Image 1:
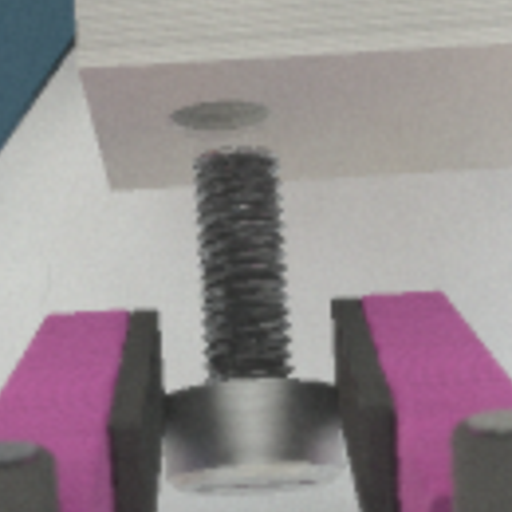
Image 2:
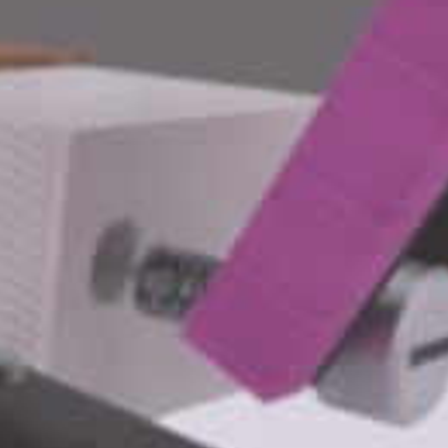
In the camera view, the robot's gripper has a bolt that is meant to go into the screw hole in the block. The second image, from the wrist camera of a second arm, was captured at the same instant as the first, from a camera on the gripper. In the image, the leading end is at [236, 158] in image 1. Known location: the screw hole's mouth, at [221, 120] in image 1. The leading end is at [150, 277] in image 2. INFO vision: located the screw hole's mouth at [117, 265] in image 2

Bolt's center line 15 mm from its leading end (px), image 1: [246, 324]
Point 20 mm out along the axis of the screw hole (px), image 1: [234, 340]
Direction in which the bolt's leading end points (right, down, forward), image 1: [-0.06, -0.97, 0.22]
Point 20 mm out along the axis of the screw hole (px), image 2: [301, 305]
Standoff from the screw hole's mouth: 3.3 mm
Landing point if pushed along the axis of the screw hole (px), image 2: [122, 271]
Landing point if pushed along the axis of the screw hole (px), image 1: [234, 122]

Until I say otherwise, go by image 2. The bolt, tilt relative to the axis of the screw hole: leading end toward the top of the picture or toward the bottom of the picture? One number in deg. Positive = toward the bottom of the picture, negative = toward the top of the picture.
-2

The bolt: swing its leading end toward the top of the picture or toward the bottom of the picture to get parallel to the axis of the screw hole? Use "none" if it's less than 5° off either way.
none

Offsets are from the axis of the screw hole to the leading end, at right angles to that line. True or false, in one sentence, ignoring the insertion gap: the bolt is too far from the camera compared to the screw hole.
True, it is too far from the camera.

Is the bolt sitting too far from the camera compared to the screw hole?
Yes

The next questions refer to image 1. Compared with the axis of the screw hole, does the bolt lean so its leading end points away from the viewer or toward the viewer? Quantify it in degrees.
2° toward

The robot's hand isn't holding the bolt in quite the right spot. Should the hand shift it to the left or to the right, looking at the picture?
It should shift it to the left.
